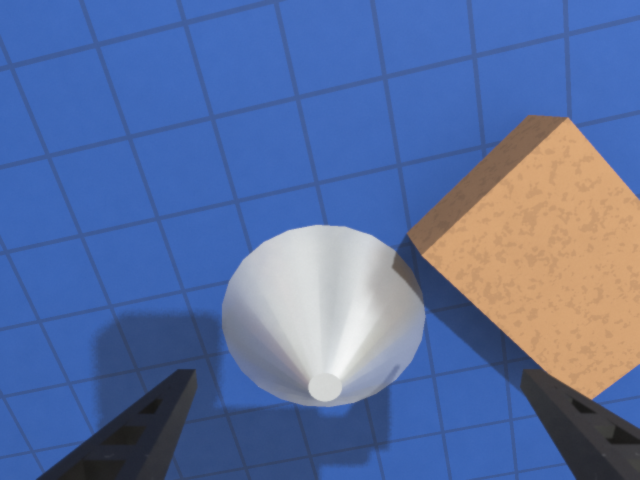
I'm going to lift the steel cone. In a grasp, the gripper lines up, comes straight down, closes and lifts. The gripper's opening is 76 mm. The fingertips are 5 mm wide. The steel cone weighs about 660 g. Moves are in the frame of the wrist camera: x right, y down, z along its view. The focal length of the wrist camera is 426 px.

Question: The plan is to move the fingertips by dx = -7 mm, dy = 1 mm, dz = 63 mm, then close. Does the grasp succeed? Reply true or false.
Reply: false
